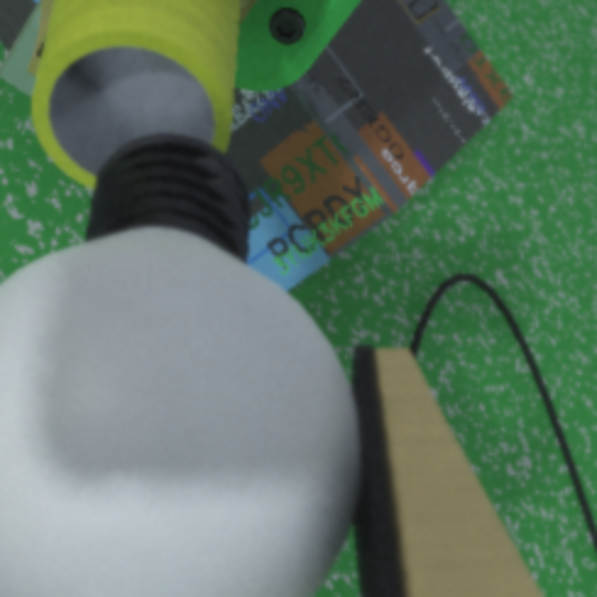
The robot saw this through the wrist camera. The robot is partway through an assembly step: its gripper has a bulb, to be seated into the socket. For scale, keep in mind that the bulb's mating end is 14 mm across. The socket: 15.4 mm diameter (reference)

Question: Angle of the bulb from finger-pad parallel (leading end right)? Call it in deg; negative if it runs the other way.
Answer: 4

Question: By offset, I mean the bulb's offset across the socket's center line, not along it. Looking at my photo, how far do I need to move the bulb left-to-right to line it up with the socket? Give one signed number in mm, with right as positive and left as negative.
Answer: -5 mm

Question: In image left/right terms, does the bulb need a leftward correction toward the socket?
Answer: Yes

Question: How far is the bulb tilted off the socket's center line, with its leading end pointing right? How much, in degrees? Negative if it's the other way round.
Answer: 0

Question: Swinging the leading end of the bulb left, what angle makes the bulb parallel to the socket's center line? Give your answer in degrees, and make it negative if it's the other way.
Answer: 0

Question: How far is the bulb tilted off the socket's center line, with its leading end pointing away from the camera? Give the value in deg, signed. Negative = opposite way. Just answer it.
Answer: 2

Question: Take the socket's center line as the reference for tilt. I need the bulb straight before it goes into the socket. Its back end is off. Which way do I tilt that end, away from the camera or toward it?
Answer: Away from the camera.

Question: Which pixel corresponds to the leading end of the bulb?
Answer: (173, 197)

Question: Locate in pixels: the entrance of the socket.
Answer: (131, 119)

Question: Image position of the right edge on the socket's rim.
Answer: (214, 133)

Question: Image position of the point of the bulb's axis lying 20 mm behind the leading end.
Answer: (156, 346)

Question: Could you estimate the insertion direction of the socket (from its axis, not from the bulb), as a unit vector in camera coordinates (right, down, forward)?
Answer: [-0.01, -0.75, 0.66]

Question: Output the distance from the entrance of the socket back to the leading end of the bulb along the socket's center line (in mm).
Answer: 12 mm

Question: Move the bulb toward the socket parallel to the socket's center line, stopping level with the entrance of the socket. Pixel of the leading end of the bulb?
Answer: (181, 120)

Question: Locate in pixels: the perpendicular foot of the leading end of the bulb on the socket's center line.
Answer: (120, 195)
